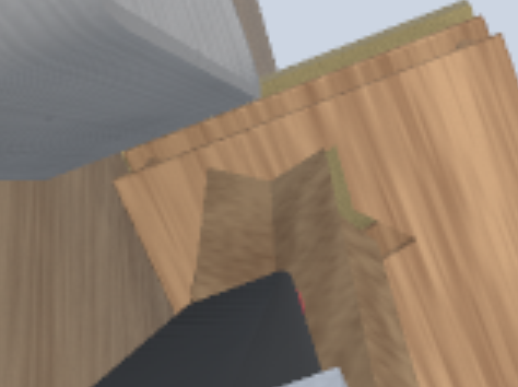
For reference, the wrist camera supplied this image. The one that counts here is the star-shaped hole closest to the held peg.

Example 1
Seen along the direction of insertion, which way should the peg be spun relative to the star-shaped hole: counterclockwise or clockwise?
It should be spun counterclockwise.

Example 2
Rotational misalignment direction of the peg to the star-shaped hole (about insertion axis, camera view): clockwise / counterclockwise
clockwise

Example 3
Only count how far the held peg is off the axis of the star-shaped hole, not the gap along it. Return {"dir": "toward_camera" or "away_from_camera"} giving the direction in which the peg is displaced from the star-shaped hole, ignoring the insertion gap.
{"dir": "toward_camera"}

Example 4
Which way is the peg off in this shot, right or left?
It's off to the left.
